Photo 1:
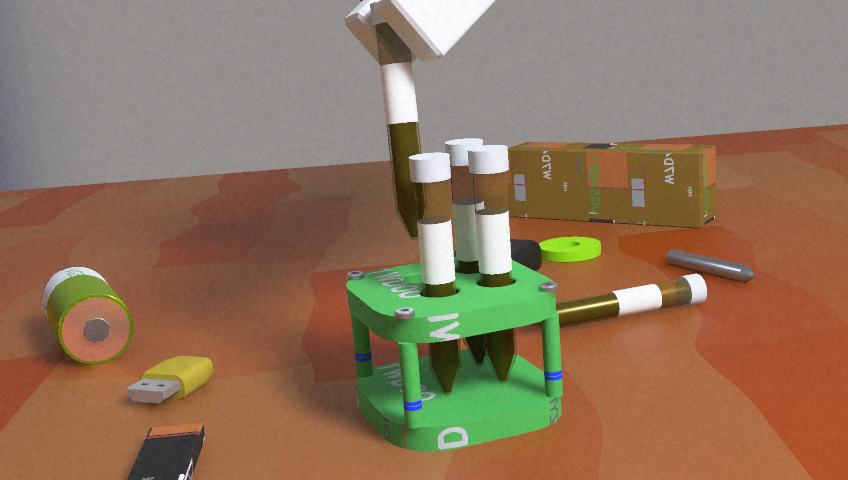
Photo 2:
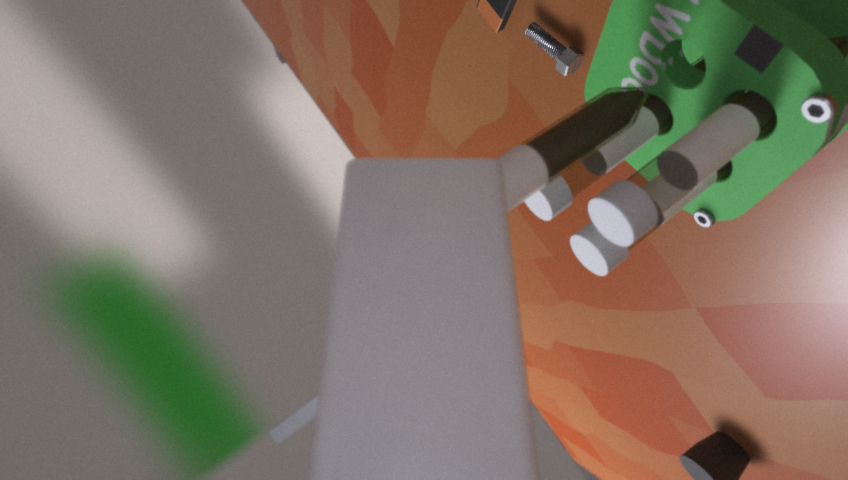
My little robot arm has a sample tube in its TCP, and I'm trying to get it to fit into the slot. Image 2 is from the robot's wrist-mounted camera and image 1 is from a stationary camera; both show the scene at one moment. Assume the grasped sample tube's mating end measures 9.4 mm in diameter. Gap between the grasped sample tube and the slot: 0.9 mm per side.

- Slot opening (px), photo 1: (418, 277)
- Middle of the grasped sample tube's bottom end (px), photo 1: (415, 239)
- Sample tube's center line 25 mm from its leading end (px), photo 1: (405, 155)
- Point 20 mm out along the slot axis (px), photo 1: (413, 212)
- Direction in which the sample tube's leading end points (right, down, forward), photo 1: [0.11, 0.99, 0.05]
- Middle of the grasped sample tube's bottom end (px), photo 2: (642, 92)
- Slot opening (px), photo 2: (681, 64)
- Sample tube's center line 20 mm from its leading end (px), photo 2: (580, 133)
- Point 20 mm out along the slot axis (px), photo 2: (614, 112)
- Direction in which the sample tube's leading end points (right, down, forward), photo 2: [0.78, -0.52, 0.35]
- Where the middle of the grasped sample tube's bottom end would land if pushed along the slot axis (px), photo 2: (681, 64)
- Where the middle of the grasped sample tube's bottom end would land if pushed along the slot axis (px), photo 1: (418, 277)
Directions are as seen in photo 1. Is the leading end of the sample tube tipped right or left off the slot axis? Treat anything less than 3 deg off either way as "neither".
neither
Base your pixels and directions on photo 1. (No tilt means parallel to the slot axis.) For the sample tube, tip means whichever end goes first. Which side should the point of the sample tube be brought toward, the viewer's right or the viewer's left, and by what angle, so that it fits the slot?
The viewer's left, 2°
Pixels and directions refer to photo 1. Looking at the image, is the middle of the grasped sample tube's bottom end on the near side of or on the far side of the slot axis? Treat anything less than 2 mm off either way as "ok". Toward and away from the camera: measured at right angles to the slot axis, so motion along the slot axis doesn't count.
ok
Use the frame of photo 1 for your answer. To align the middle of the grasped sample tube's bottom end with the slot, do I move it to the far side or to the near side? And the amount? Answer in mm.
0 mm
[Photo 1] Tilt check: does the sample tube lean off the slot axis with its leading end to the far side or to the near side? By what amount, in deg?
10 deg to the near side
